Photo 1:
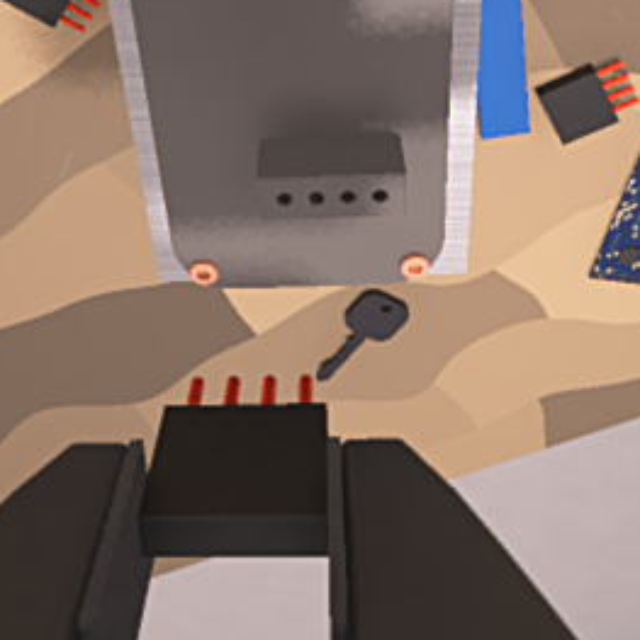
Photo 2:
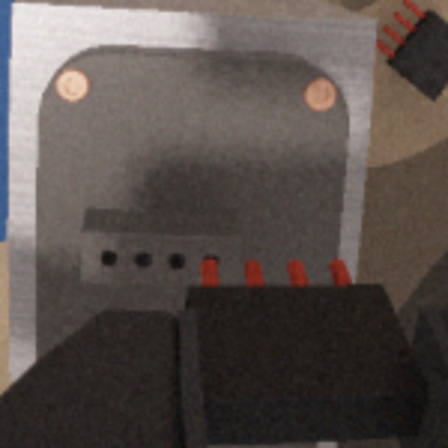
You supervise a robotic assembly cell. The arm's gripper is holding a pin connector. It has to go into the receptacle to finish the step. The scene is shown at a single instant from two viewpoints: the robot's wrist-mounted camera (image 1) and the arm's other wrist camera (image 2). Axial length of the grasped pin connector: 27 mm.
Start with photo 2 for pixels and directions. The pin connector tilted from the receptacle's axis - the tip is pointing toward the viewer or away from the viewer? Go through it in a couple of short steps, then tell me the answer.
If it were straight, the pin connector would be seen about 24° from end-on
It's seen about 34° from end-on
Its back end leans 34 - 24 = 10° away from the viewer, so its tip points toward the viewer
So: toward

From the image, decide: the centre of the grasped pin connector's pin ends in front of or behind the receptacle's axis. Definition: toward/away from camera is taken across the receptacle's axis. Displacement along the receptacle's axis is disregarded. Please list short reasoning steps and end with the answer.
Photo 2: tip at (273, 266), receptacle at (160, 261)
Photo 1: tip at (251, 381), receptacle at (332, 198)
Let g be the gap along the axis, d the offset away from photo 2's camera, and s the offset to the right in photo 2
s ≈ 14.4 mm
In photo 2 it looks 1.4 mm out along the axis: 0.37 g + 0.92 d - 0.14 s = 1.4
In photo 1 it looks 25.1 mm out along the axis: 0.61 g - 0.77 d + 0.19 s = 25.1
Solving: g = 27.4 mm, d = -7.3 mm
So: in front

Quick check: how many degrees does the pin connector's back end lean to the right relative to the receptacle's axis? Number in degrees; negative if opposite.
-2
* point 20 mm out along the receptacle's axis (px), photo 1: (335, 285)
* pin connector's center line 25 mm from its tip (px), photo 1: (236, 522)
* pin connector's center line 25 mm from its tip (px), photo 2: (308, 406)
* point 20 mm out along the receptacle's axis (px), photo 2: (163, 318)
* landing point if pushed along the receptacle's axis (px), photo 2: (246, 198)
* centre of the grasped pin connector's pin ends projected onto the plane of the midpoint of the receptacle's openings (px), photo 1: (260, 251)

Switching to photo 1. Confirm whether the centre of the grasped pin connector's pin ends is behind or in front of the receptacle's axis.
behind

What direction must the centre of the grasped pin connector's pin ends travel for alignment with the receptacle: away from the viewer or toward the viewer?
toward
